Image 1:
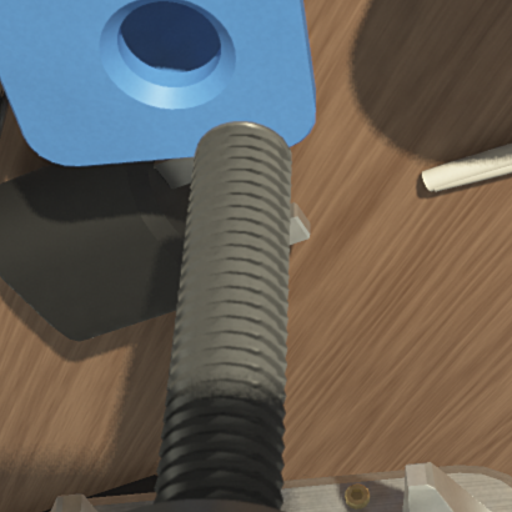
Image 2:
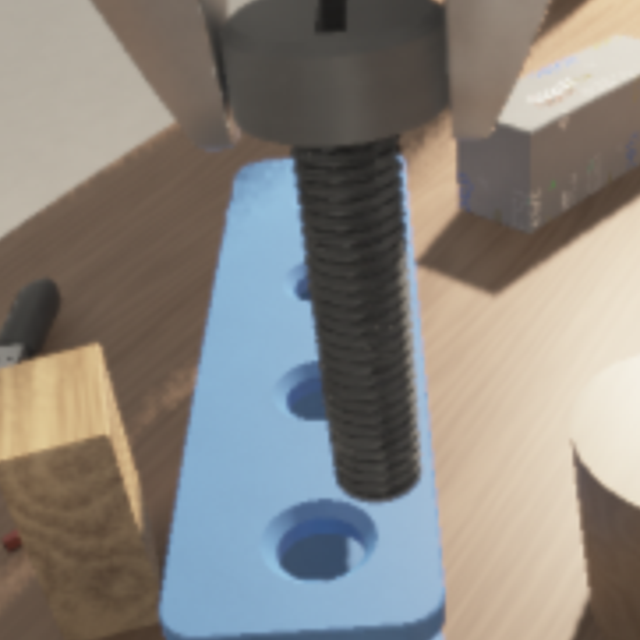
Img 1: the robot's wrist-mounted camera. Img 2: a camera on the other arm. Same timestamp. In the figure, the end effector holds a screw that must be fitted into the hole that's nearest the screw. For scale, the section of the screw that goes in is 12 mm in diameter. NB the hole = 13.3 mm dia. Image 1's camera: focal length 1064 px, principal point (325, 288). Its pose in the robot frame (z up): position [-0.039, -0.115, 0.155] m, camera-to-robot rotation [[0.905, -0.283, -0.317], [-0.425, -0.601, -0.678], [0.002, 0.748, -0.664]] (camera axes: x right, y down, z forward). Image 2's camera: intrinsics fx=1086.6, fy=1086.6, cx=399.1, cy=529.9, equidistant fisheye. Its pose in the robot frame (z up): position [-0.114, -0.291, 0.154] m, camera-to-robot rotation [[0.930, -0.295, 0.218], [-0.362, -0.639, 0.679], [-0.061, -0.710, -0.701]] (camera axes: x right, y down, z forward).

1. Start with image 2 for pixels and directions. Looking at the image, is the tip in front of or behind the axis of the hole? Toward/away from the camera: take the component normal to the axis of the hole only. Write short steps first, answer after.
Image 2: tip at (378, 475), hole at (318, 539)
Image 1: tip at (243, 156), hole at (167, 55)
Let g be the gap along the axis, d the offset away from image 2's camera, and s the offset to the right in image 2
s ≈ 9.4 mm
In image 2 it looks 7.2 mm out along the axis: 0.71 g + 0.7 d - 0.03 s = 7.2
In image 1 it looks 10.0 mm out along the axis: 0.6 g - 0.73 d - 0.33 s = 10.0
Solving: g = 15.6 mm, d = -5.1 mm
So: in front
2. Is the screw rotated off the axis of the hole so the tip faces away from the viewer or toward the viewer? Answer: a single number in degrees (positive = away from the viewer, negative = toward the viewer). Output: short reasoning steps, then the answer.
Tip at (378, 475)
50 mm back along its center line: (343, 126)
If it were straight, that would be at (344, 123)
The difference has a component of 2.2 px toward the viewer
At about 3.65 px/mm, that's 2.2 / 3.65 = 0.6 mm
Its tail end leans asin(0.6 / 50) = 1° that way, so its tip points away from the viewer
So: 1
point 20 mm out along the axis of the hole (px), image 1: (151, 160)
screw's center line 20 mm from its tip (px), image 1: (234, 281)
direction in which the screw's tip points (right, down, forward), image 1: [0.00, -0.76, 0.65]
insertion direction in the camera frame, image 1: [0.00, -0.75, 0.66]
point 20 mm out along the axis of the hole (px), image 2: (302, 434)
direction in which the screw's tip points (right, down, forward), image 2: [0.06, 0.70, 0.71]
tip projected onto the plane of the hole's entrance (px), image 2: (386, 556)
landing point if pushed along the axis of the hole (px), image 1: (249, 76)
